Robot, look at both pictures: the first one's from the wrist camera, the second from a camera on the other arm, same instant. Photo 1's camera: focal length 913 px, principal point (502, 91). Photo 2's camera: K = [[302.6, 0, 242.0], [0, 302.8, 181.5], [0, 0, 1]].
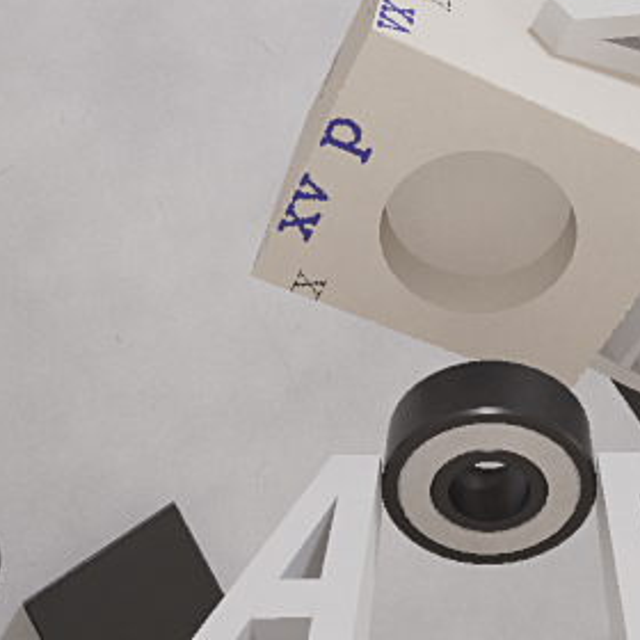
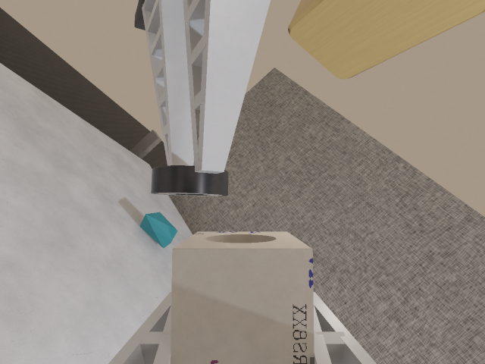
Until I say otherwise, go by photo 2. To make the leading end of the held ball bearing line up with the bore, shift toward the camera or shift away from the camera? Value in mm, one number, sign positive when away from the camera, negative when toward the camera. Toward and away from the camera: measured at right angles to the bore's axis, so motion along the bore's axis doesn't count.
+6.5

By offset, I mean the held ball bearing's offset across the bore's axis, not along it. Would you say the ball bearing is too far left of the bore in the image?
Yes
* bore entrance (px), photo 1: (478, 235)
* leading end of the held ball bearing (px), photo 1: (489, 439)
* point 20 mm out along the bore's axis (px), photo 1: (478, 384)
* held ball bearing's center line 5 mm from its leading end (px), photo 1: (489, 482)
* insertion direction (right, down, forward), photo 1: [-0.02, -0.45, 0.89]
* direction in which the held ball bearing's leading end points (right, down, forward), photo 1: [-0.02, -0.42, 0.91]
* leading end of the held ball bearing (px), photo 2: (190, 194)
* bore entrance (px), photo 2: (240, 238)
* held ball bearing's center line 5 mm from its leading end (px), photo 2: (190, 175)
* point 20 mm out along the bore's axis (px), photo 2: (240, 166)
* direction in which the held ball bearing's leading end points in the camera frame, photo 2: [-0.02, 1.00, -0.08]
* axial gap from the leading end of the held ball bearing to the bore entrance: 11.9 mm
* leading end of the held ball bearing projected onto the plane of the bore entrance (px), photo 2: (189, 241)
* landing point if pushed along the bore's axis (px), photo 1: (488, 351)

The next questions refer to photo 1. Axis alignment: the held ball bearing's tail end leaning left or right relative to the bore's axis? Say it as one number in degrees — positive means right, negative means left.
-0.4
